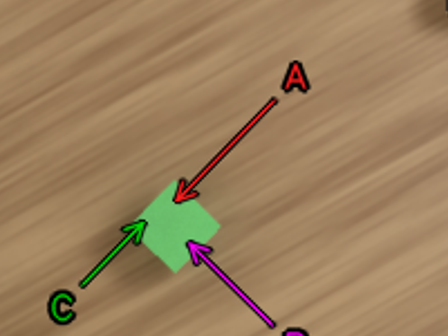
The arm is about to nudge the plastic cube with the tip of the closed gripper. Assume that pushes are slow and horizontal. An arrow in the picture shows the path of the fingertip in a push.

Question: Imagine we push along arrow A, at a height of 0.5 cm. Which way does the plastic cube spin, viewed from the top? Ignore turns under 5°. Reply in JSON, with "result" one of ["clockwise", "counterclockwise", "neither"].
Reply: {"result": "counterclockwise"}
